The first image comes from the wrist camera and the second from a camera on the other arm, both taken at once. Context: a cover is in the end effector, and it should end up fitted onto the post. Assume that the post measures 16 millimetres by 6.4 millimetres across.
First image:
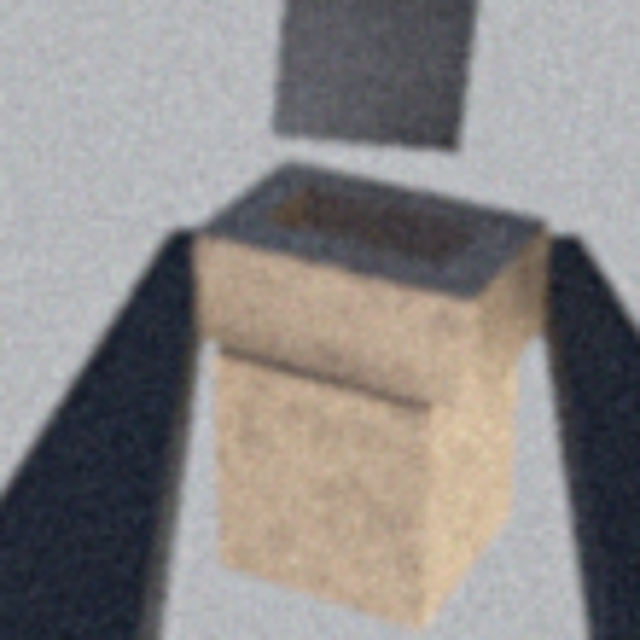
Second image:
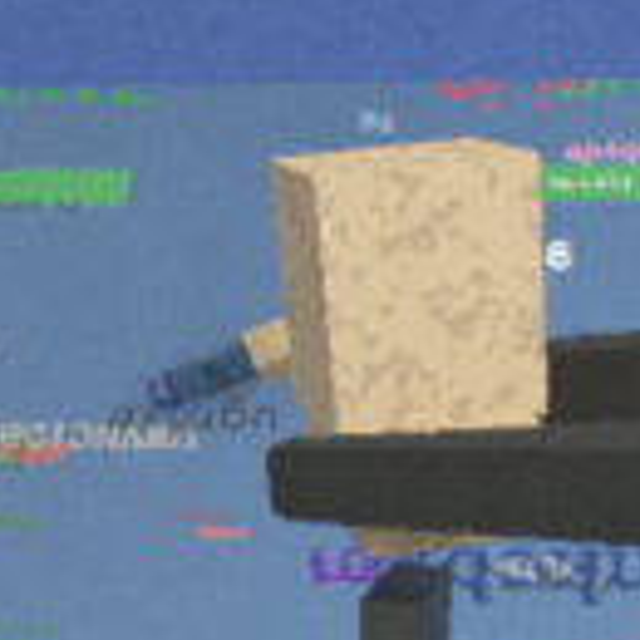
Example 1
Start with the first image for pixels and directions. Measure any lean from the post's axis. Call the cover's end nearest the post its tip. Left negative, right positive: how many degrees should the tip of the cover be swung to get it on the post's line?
5°

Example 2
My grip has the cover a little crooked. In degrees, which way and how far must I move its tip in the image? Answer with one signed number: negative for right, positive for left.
-5°

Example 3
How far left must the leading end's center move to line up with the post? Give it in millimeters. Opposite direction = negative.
1.5

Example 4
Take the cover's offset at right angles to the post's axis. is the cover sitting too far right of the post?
yes

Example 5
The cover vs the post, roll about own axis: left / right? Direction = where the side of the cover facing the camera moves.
Left

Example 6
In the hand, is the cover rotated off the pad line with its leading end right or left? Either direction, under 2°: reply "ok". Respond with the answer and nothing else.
ok

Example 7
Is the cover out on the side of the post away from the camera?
No

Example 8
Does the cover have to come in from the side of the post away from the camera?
No

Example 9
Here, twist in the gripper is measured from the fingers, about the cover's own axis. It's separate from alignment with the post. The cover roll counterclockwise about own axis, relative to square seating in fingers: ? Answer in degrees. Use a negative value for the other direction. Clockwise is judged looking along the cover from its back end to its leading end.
27

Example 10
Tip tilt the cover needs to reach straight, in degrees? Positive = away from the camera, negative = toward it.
+4°

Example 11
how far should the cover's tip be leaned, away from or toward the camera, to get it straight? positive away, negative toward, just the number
+4°
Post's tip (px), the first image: (365, 132)
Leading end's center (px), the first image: (372, 223)
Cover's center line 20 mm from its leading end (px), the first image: (369, 421)
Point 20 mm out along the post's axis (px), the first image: (342, 342)
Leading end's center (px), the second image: (421, 511)
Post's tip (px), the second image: (407, 581)
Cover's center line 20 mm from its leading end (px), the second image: (407, 304)
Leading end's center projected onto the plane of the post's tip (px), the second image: (420, 586)
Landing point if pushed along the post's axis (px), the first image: (382, 140)
